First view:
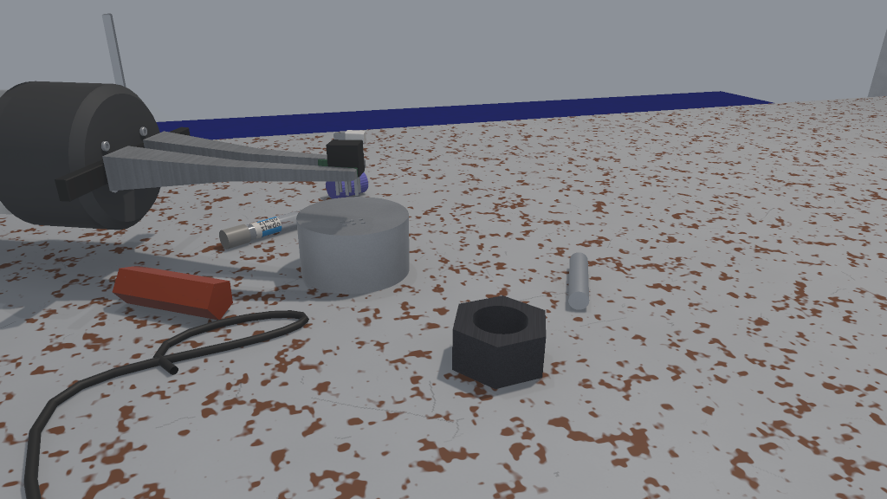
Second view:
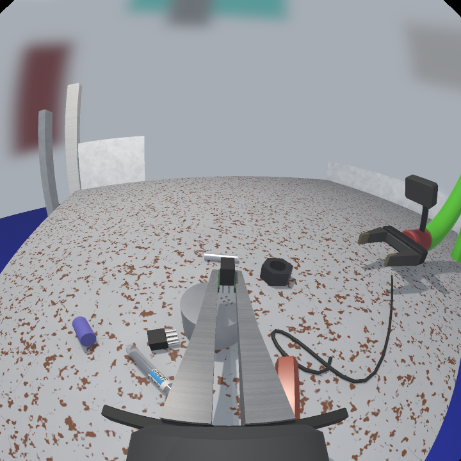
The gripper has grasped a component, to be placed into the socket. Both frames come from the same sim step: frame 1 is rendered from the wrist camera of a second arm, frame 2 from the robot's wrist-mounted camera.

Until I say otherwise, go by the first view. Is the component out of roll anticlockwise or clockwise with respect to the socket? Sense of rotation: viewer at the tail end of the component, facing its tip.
clockwise
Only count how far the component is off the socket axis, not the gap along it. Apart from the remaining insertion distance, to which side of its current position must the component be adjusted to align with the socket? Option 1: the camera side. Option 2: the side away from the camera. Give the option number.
1
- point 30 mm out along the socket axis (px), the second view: (228, 274)
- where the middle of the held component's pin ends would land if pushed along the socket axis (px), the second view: (225, 301)
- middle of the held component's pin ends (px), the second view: (225, 288)
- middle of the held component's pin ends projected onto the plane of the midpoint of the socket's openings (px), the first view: (350, 221)
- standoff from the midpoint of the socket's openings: 15.6 mm
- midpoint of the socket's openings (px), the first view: (352, 222)
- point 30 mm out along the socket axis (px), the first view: (349, 168)
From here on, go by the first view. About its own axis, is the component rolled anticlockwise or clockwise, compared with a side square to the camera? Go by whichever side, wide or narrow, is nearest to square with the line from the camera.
clockwise
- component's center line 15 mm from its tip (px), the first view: (346, 166)
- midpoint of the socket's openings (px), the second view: (226, 300)
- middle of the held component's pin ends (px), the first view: (348, 193)
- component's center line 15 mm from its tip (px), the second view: (226, 275)
